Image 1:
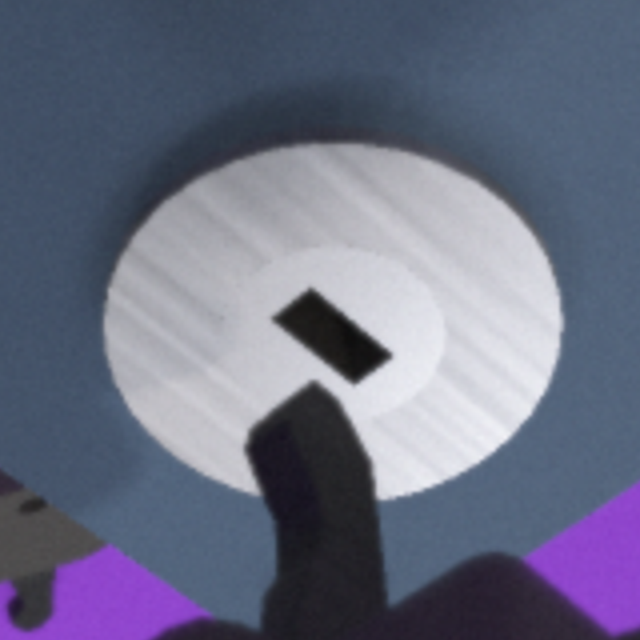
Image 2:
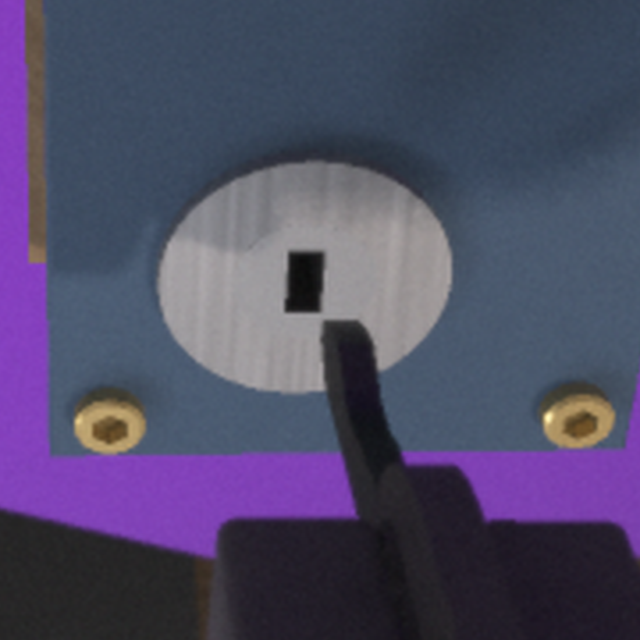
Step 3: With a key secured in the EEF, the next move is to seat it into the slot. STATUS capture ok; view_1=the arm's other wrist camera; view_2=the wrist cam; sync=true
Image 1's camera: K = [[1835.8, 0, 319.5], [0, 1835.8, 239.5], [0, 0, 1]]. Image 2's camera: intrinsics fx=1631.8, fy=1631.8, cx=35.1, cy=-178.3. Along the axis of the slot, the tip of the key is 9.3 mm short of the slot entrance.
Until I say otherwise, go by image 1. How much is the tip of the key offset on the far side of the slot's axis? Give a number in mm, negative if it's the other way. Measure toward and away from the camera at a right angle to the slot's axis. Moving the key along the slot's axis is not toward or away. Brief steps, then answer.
Image 1: leading end at (306, 404), slot at (333, 337)
Image 2: leading end at (339, 329), slot at (304, 281)
Let g be the gap along the axis, d the offset away from image 1's camera, and s the offset to the right in image 1
s ≈ -1.4 mm
In image 1 it looks 3.3 mm out along the axis: 0.62 g + 0.79 d + 0.01 s = 3.3
In image 2 it looks 1.8 mm across the axis (right is positive): -0.84 d + 0.55 s = 1.8
Solving: g = 9.2 mm, d = -3.1 mm
So: -3.1
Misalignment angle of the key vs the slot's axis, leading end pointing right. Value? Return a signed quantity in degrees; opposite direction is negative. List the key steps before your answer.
Leading end at (306, 404)
10 mm back along its center line: (315, 547)
If it were straight, that would be at (306, 546)
The difference has a component of 9.1 px right
At about 22.02 px/mm, that's 9.1 / 22.02 = 0.4 mm
Its tail end leans asin(0.4 / 10) = 2° that way, so its leading end points left
So: -2
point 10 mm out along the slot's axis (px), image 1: (335, 459)
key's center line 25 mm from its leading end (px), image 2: (413, 605)
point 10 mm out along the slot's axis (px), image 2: (324, 366)
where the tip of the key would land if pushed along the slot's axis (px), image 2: (320, 251)
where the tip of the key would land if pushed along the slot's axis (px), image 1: (306, 292)
